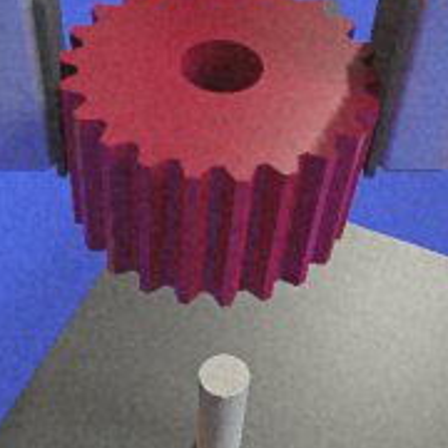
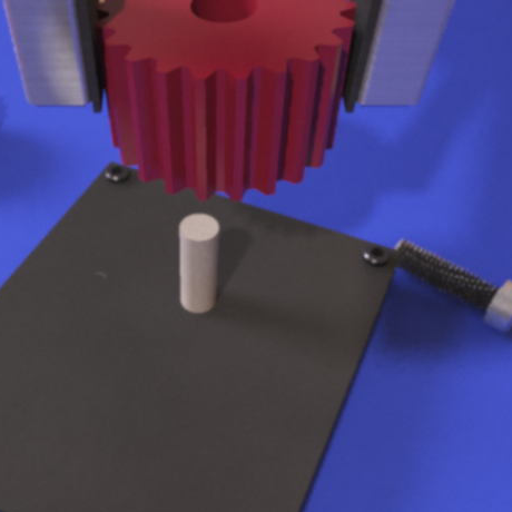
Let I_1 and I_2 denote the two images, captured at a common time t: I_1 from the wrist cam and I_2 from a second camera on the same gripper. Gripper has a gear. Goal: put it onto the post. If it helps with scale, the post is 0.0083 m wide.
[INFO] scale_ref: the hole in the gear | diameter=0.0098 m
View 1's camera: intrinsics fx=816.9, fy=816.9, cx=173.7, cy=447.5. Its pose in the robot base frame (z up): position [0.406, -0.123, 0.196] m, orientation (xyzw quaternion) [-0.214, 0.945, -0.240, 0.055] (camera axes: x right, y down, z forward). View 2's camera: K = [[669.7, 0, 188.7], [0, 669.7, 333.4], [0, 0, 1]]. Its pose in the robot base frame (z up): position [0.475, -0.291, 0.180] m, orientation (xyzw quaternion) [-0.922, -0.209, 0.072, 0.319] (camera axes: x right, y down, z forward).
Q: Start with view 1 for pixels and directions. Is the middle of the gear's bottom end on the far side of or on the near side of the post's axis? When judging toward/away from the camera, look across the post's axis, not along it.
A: far side

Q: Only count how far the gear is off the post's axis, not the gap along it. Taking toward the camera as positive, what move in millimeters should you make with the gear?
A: 8.1 mm

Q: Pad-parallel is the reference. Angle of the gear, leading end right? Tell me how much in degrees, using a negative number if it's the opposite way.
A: -2

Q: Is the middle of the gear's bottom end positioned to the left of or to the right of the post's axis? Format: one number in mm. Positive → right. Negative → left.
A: -4.2

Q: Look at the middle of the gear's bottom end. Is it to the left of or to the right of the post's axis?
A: left

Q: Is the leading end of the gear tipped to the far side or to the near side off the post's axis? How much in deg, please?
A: near side, 1 degree

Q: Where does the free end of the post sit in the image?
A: [224, 375]

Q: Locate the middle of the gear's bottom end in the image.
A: [209, 199]

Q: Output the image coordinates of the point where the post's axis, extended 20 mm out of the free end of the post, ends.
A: [232, 298]

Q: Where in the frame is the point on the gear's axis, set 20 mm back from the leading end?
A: [221, 69]

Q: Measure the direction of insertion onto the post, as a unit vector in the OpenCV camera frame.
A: [0.00, 0.48, 0.88]

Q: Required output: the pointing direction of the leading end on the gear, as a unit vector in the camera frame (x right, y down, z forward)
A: [-0.03, 0.49, 0.87]

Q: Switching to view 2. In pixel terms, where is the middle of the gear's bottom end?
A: [222, 126]

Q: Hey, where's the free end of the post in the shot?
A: [199, 227]

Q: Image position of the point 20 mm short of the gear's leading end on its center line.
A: [223, 8]

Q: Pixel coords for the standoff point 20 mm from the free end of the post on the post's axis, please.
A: [200, 148]

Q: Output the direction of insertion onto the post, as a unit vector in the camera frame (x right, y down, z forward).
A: [0.00, 0.62, 0.79]

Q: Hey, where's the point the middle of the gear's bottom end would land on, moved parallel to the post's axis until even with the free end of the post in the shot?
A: [216, 255]

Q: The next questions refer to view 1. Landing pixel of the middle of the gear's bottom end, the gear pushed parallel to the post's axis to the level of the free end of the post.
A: [202, 333]
